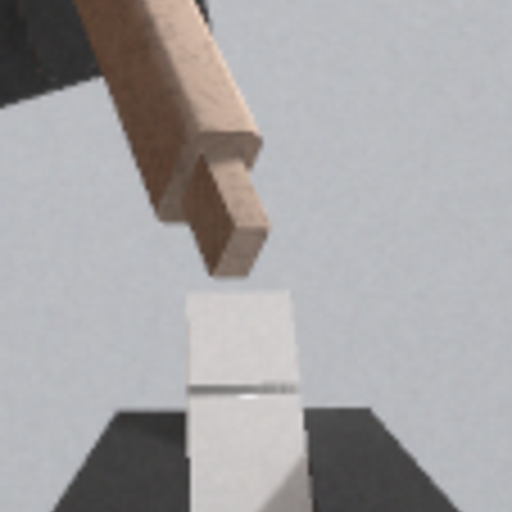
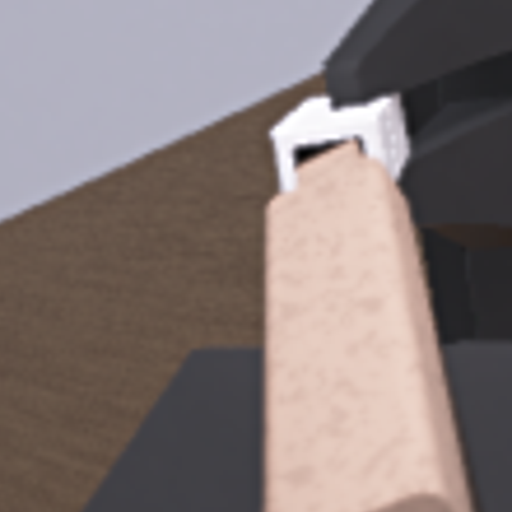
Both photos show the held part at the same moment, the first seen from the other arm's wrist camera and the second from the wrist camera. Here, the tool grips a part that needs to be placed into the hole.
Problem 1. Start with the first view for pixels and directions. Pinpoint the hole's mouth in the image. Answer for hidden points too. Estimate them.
(235, 337)
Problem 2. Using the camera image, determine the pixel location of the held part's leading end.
(241, 253)
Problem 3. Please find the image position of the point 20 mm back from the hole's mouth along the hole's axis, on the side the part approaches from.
(226, 177)
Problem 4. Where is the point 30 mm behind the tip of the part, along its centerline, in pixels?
(144, 29)
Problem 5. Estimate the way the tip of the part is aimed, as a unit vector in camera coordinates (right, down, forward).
[0.27, 0.56, -0.78]
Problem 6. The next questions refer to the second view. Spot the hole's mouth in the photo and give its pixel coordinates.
(330, 163)
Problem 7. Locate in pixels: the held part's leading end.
(332, 168)
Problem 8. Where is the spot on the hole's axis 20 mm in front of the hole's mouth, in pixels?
(299, 203)
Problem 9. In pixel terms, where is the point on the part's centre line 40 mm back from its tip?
(358, 423)
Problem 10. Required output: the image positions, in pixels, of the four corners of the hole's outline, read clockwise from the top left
(293, 148), (361, 137), (368, 178), (300, 188)
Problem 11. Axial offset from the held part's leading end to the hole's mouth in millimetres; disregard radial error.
8.2 mm
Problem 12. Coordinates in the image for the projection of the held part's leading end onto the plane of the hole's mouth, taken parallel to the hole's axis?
(343, 154)
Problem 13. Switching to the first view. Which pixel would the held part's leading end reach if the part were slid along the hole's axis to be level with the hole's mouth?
(245, 324)
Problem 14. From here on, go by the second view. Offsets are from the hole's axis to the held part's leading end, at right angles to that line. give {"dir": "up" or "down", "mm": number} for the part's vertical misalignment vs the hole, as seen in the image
{"dir": "up", "mm": 0.9}
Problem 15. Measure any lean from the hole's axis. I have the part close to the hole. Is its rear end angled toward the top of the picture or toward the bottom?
Bottom
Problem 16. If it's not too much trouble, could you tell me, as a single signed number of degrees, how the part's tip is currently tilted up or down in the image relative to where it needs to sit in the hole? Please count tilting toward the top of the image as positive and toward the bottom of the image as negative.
+14°
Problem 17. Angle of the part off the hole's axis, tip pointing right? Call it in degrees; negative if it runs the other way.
-10
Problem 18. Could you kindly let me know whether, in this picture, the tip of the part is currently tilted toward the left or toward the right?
The tip is tilted toward the left.
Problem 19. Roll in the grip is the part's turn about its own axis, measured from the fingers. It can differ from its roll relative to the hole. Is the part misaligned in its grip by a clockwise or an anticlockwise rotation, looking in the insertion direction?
Anticlockwise
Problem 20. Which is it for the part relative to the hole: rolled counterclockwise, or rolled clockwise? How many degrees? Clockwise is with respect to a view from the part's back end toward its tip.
counterclockwise, 17°
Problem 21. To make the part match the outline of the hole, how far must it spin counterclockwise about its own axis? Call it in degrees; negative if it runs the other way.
-17
